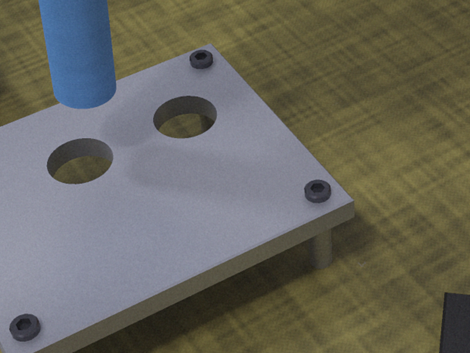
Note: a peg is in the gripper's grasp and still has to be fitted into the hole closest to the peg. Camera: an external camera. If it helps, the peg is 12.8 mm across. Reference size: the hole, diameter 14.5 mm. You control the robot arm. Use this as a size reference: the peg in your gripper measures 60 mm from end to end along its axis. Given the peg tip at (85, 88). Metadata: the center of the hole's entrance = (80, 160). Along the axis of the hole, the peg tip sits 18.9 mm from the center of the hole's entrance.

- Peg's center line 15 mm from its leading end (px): (76, 29)
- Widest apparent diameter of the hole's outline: 67 px
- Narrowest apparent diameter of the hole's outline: 44 px
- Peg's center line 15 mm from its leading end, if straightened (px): (70, 29)
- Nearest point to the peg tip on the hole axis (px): (61, 94)
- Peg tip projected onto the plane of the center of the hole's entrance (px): (101, 155)
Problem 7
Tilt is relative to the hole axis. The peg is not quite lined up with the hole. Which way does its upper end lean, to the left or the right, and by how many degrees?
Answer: To the right, 5°
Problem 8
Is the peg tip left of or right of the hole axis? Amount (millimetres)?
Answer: 4.8 mm right
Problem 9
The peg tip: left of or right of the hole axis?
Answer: Right
